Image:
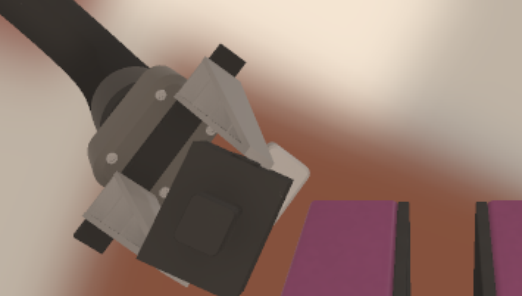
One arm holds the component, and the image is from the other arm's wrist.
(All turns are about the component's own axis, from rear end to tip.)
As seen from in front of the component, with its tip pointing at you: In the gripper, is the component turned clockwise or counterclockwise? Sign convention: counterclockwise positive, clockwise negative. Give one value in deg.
11
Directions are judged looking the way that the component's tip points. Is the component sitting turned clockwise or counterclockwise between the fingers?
clockwise
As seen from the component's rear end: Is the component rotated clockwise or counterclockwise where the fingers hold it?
clockwise
